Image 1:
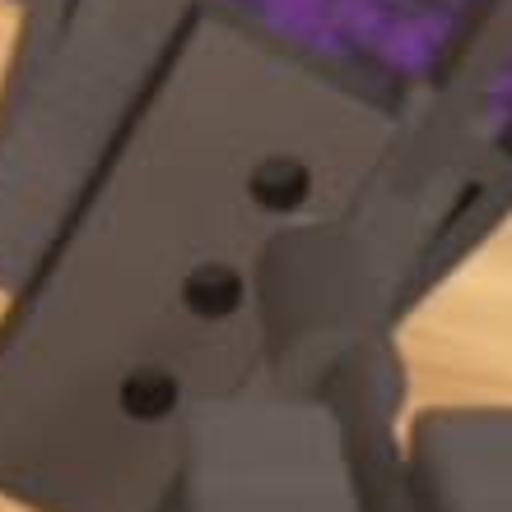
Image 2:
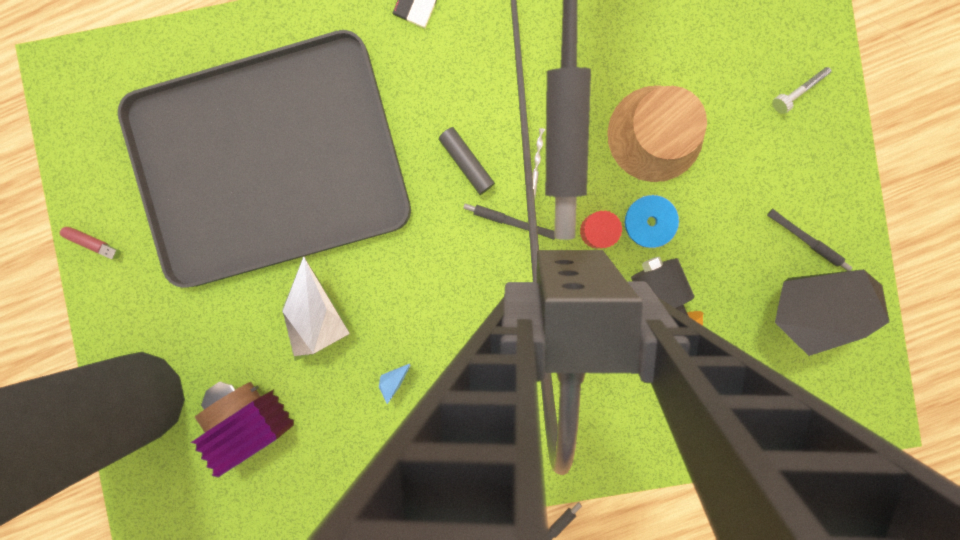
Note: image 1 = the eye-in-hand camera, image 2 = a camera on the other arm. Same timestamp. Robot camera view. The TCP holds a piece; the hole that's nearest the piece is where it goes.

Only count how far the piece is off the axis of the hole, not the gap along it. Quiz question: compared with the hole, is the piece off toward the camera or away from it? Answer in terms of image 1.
Away from it

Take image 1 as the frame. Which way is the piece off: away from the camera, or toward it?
away

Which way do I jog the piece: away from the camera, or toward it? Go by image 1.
toward
